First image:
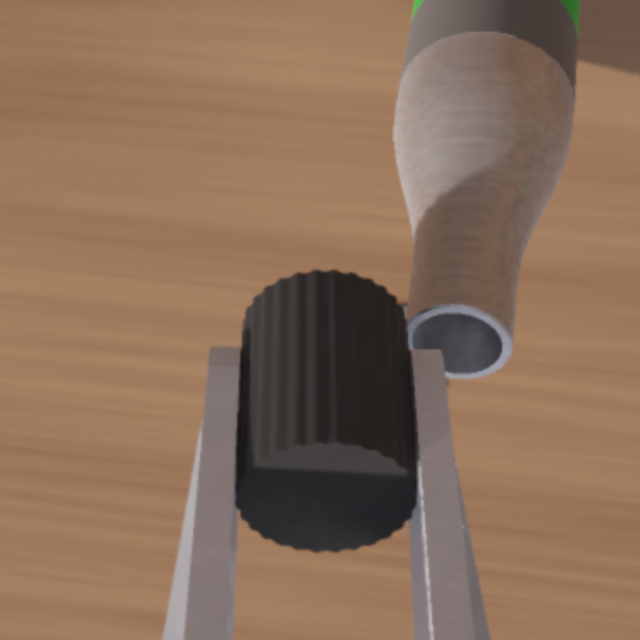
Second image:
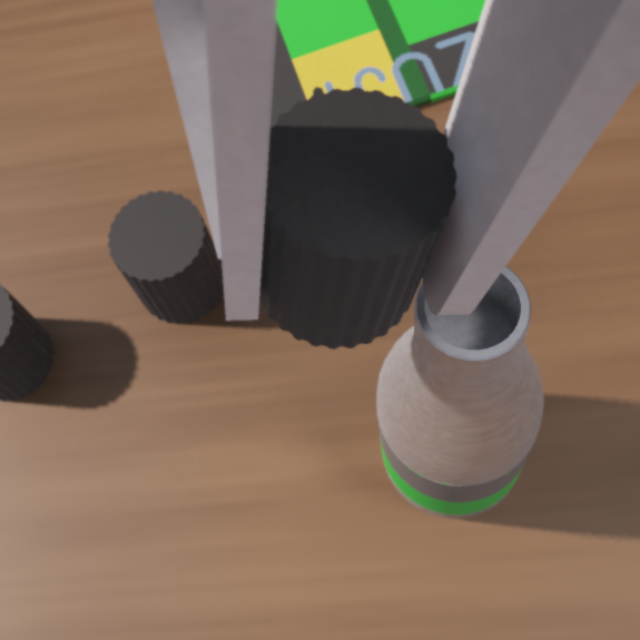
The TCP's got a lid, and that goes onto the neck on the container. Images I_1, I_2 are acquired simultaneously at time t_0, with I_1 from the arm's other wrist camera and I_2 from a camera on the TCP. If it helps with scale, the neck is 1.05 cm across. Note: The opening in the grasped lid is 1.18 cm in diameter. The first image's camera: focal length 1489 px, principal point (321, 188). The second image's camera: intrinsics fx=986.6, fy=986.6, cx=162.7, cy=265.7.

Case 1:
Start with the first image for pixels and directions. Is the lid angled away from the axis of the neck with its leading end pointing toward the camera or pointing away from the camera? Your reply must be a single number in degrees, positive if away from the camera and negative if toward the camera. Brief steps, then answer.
If it were straight, the lid would be seen about 49° from end-on
It's seen about 47° from end-on
Its back end leans 49 - 47 = 2° toward the camera, so its leading end points away from the camera
=> +2
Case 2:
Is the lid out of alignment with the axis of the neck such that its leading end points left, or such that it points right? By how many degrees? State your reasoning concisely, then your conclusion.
Leading end at (324, 327)
10 mm back along its center line: (325, 411)
If it were straight, that would be at (307, 411)
The difference has a component of 17.8 px right
At about 11.34 px/mm, that's 17.8 / 11.34 = 1.6 mm
Its back end leans asin(1.6 / 10) = 9° that way, so its leading end points left
=> 9° left
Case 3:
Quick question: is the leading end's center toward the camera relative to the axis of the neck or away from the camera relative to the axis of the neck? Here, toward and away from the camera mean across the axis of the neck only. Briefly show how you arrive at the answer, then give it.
The first image: leading end at (324, 327), neck at (457, 344)
The second image: leading end at (333, 272), neck at (472, 306)
Let g be the gap along the axis, d the offset away from the first image's camera, and s the offset to the right in the first image
s ≈ -12.5 mm
In the first image it looks 0.0 mm out along the axis: 0.75 g + 0.66 d + 0.04 s = 0.0
In the second image it looks 1.2 mm out along the axis: 0.36 g - 0.91 d + 0.19 s = 1.2
Solving: g = 3.1 mm, d = -2.7 mm
=> Toward
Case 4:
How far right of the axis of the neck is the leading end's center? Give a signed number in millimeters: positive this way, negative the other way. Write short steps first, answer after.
Leading end at (324, 327), neck at (457, 344)
Gap along the axis ≈ 3.1 mm
Pushed straight on, it lands at (329, 303)
Its miss has a component of 132.1 px left
Scale that way ≈ 10.55 px/mm
Offset = 132.1 / 10.55 = 12.5 mm
=> -12.5
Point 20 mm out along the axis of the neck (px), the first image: (436, 518)
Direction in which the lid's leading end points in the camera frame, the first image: [-0.01, -0.67, 0.74]
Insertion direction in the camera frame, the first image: [0.15, -0.67, 0.72]
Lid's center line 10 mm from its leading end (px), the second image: (344, 225)
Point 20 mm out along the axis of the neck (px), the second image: (486, 213)
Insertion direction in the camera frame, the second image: [0.23, 0.39, 0.89]
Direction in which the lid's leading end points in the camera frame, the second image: [0.07, 0.41, 0.91]
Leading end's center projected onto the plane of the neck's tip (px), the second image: (336, 285)
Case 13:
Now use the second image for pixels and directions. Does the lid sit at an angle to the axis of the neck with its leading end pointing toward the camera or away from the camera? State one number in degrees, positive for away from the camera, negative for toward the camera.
-2
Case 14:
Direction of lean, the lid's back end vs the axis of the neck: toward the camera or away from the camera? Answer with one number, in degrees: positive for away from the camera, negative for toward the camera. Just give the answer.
+2
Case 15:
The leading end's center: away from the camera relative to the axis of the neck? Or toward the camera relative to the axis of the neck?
Away
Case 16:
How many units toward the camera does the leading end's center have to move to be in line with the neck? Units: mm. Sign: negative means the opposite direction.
+2.4
